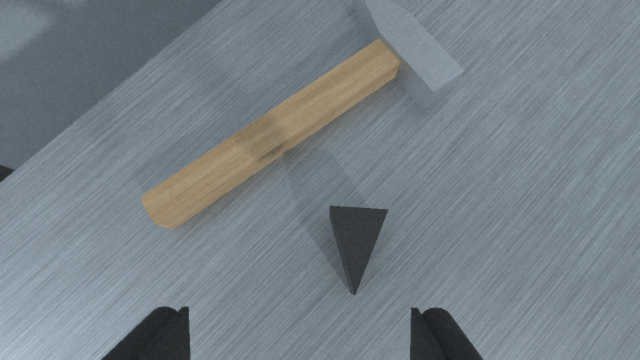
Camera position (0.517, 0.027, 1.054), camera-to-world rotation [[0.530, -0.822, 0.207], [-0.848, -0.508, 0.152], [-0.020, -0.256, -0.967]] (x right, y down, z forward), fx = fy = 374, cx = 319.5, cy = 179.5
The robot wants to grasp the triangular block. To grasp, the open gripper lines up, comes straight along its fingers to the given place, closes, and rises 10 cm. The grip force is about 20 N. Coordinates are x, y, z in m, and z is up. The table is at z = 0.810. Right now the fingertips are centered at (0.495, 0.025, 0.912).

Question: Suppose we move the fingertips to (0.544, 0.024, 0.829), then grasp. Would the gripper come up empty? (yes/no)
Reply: no
